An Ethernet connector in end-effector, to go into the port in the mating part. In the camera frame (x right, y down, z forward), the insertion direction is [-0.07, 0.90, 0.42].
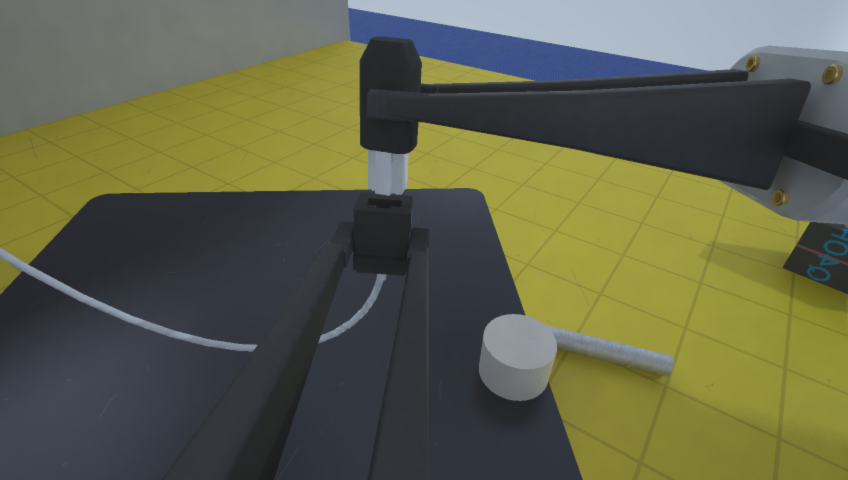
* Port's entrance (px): (384, 202)
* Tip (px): (387, 188)
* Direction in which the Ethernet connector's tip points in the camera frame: [-0.06, 0.86, 0.51]
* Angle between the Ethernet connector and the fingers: 90°
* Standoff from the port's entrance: 6 mm
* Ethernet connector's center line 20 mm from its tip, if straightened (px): (390, 128)
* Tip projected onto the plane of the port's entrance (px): (386, 204)
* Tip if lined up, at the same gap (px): (385, 186)
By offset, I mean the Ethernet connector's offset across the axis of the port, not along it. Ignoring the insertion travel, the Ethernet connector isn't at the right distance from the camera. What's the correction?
Move it farther from the camera.
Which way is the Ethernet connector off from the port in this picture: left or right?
right
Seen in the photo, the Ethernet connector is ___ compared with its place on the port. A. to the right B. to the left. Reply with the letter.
A
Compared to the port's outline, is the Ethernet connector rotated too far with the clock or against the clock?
with
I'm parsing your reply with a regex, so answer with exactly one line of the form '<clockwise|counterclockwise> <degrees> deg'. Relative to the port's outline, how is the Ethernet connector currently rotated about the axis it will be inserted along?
clockwise 13 deg
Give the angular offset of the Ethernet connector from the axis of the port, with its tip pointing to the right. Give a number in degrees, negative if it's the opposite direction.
+1
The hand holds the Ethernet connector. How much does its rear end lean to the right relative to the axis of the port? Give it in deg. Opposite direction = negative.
-1
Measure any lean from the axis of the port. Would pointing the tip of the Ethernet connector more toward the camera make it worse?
No
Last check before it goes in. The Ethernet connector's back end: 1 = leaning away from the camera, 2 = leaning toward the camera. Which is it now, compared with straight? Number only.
2
